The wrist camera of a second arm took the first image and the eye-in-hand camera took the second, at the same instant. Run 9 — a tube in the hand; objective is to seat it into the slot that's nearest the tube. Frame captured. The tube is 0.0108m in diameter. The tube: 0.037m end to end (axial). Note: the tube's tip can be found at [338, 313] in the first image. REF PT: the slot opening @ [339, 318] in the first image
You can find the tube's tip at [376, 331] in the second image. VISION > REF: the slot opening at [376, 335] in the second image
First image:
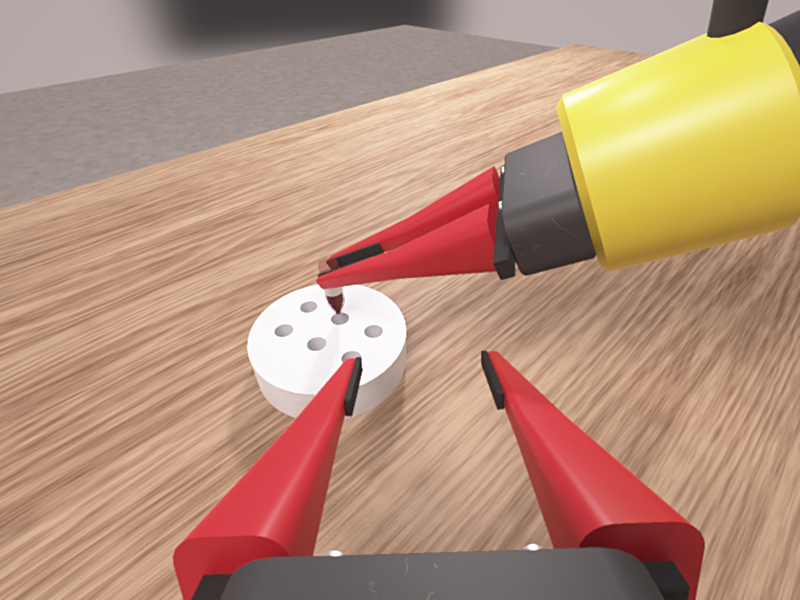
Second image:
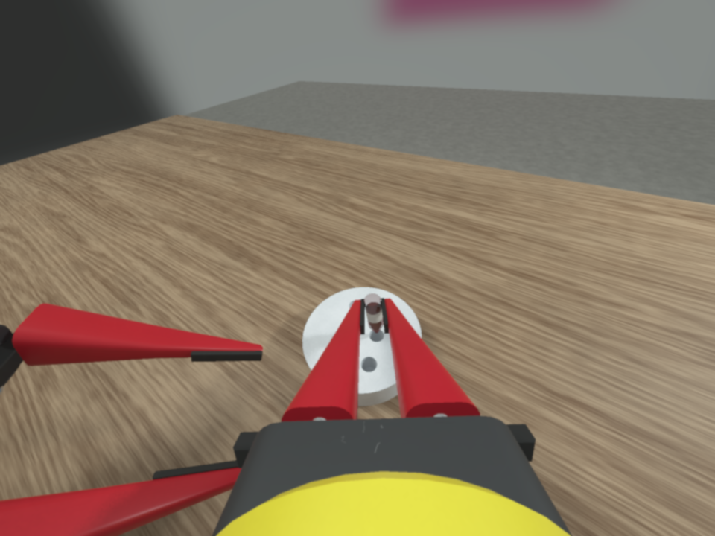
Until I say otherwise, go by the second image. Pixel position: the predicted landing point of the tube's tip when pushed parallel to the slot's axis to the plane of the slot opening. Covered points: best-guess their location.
[376, 334]
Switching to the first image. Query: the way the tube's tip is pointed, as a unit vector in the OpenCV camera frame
[0.06, 0.73, 0.68]
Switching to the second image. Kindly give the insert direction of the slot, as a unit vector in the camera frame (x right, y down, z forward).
[0.07, 0.72, 0.69]
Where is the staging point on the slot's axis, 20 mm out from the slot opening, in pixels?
[375, 320]
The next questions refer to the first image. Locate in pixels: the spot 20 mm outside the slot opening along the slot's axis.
[336, 292]
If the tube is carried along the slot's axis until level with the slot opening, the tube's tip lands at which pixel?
[339, 318]
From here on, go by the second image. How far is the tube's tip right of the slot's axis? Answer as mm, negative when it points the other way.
0
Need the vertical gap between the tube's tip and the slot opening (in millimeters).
4 mm
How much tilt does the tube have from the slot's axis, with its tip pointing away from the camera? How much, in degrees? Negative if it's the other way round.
-1.8
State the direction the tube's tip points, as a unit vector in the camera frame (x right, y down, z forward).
[0.12, 0.74, 0.67]
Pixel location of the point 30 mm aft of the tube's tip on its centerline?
[373, 306]
